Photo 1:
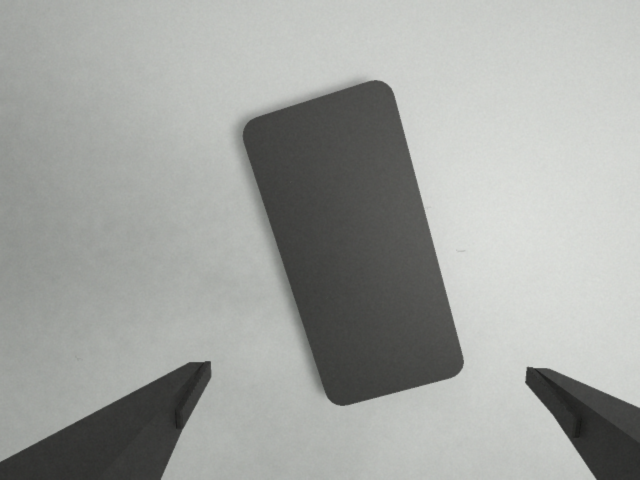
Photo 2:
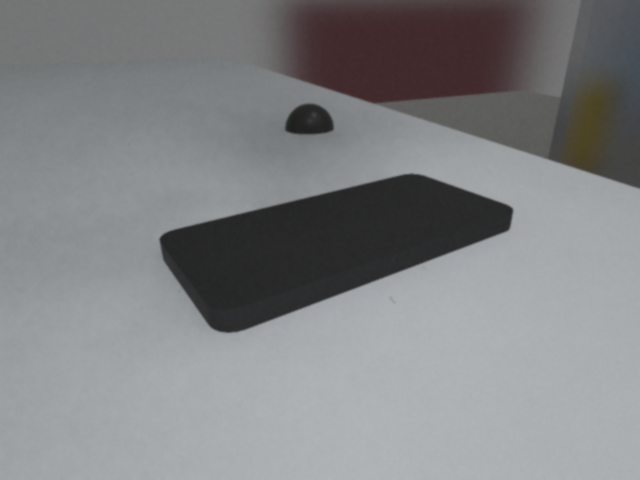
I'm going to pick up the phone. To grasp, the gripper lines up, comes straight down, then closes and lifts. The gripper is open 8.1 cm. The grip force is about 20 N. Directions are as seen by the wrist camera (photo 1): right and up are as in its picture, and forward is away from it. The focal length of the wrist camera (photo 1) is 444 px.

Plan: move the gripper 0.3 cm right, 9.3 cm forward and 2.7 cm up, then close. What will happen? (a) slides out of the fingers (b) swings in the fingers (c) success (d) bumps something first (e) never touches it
e

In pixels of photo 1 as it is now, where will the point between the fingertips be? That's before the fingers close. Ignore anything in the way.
[352, 255]

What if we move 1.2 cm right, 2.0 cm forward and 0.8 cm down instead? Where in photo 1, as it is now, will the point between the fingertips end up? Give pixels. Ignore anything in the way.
[400, 378]
